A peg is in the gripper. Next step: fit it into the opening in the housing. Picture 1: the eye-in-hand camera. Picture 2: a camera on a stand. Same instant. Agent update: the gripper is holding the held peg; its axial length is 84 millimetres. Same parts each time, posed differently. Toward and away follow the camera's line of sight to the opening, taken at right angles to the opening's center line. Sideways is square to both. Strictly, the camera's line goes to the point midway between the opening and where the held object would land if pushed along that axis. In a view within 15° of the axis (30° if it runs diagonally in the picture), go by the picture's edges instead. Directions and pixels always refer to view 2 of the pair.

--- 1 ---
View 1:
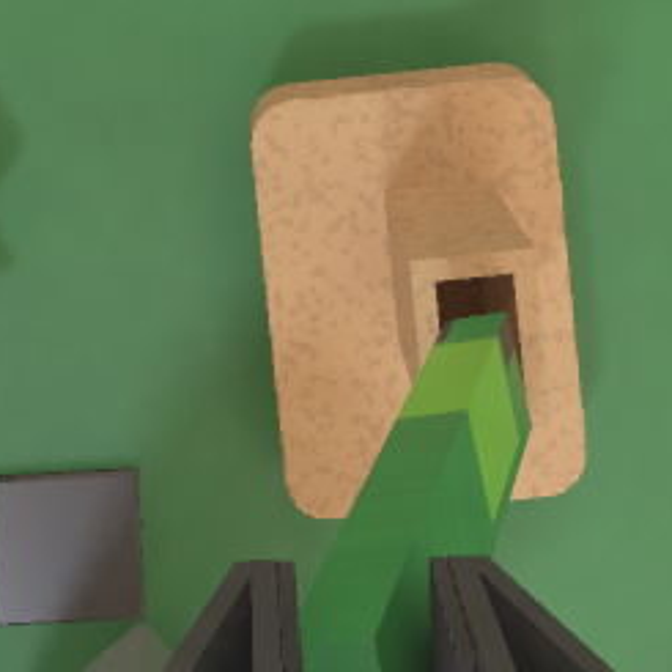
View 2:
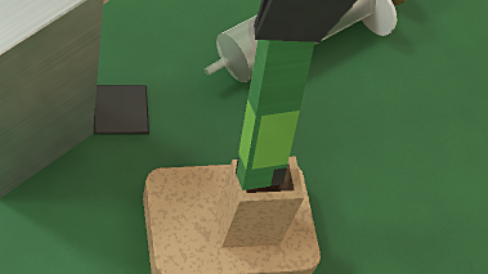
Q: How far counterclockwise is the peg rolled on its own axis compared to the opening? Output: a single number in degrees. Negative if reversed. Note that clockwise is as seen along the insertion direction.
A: 7
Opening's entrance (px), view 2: (268, 178)
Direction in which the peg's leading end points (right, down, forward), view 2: [0.00, 0.75, 0.66]

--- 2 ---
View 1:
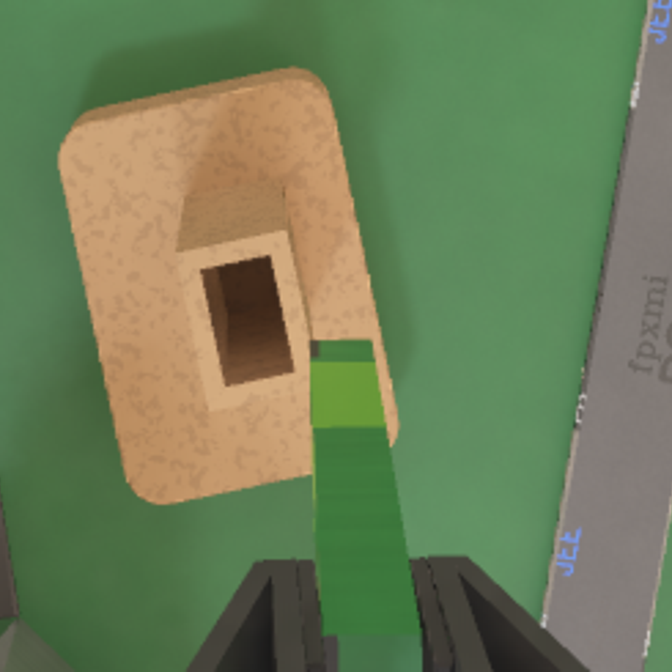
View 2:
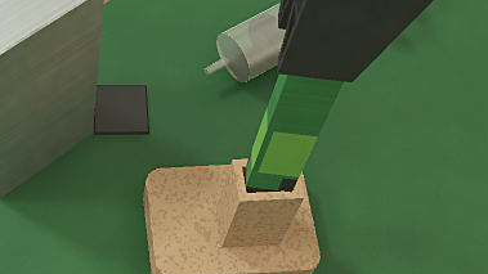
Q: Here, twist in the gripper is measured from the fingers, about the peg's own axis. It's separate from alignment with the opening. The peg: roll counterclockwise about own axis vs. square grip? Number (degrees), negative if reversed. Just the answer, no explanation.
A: 0
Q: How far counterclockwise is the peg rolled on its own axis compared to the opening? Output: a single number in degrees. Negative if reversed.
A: -11
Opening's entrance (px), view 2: (268, 178)
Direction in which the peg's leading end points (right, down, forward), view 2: [-0.02, 0.58, 0.82]

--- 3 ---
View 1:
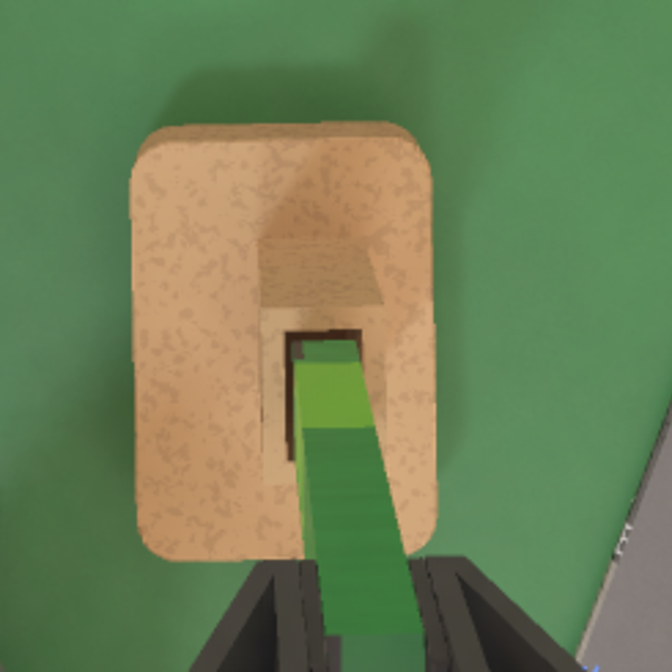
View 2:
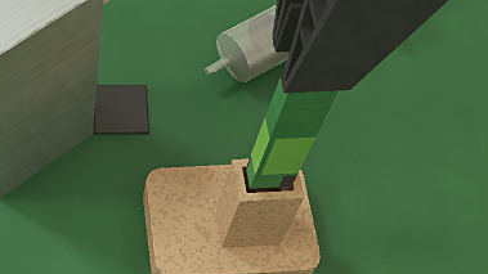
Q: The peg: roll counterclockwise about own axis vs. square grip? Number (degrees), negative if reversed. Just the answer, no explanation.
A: 0
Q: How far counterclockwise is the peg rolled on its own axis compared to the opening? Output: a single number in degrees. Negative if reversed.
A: 0
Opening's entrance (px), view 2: (268, 178)
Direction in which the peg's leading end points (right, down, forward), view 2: [-0.02, 0.56, 0.83]

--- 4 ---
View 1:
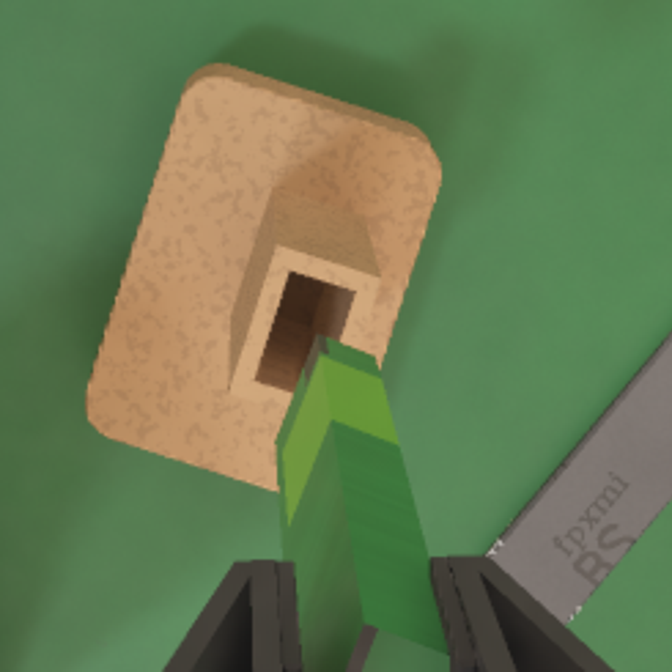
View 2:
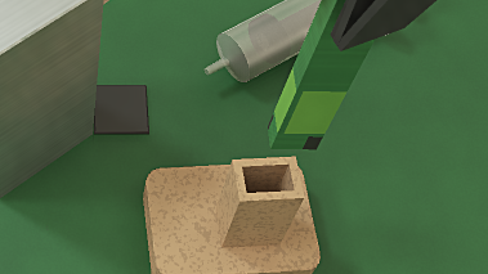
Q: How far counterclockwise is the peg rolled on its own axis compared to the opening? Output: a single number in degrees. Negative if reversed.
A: -3
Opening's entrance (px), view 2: (268, 178)
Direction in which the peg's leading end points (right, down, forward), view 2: [-0.04, 0.56, 0.83]

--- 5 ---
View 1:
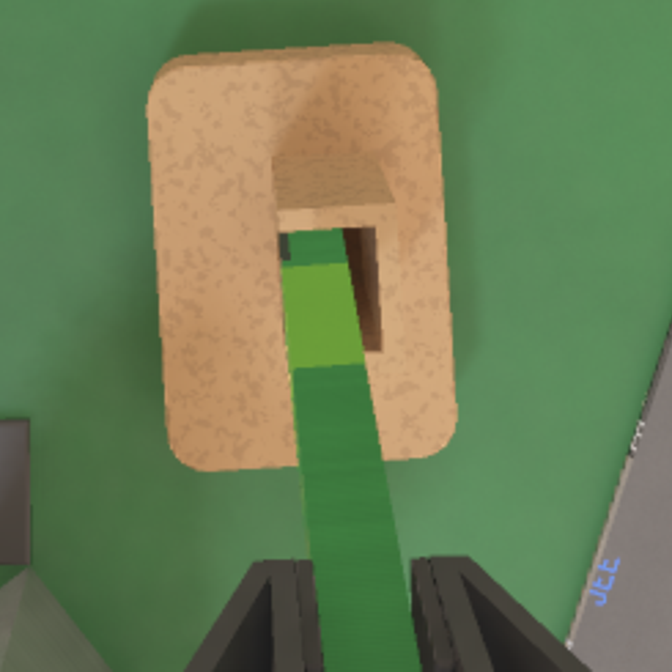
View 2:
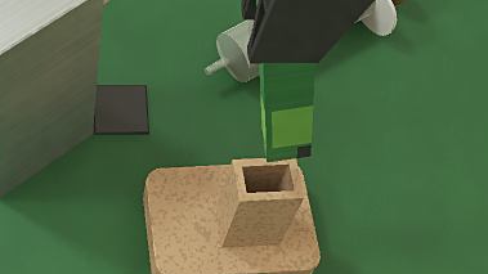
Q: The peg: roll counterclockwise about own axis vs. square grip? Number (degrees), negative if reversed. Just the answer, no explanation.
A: 3
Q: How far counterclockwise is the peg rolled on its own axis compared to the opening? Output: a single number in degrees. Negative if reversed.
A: 1
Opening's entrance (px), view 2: (268, 178)
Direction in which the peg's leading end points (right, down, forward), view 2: [0.18, 0.53, 0.83]

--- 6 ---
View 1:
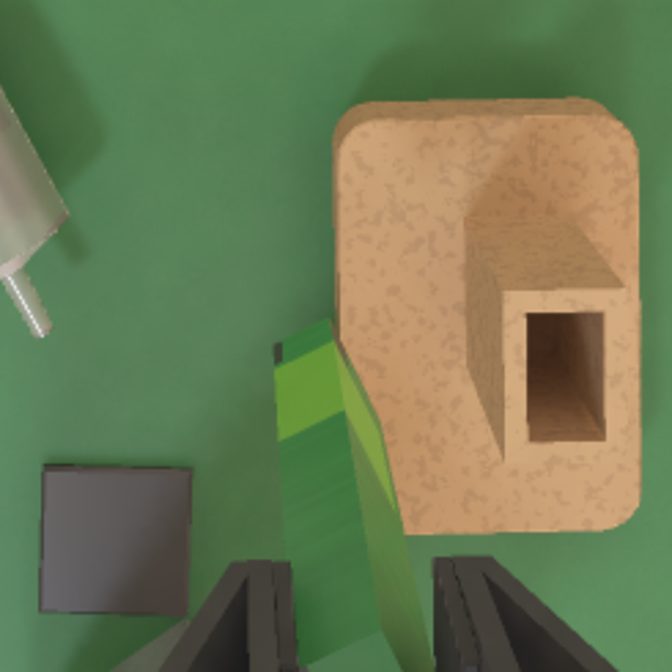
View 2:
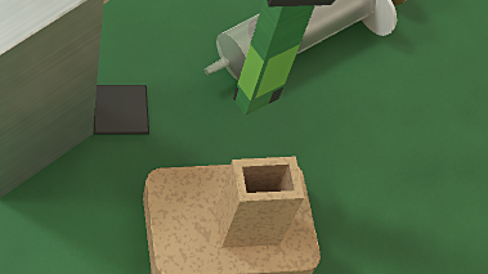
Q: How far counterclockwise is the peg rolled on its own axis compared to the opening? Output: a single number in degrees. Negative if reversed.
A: 25
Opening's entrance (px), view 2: (268, 178)
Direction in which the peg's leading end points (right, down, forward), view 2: [-0.02, 0.56, 0.83]
